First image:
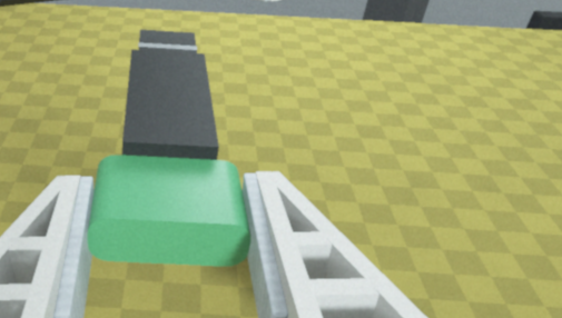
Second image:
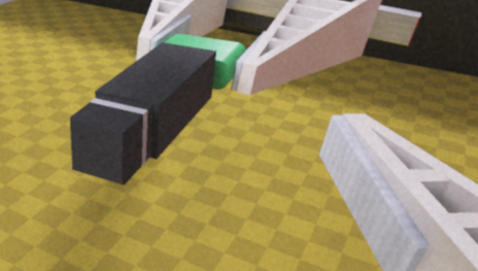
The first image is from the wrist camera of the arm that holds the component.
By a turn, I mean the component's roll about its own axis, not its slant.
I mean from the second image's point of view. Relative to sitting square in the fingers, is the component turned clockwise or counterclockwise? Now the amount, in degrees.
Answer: 5° counterclockwise
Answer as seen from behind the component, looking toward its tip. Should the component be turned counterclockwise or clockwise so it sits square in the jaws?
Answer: Counterclockwise
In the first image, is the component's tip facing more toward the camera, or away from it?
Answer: Away
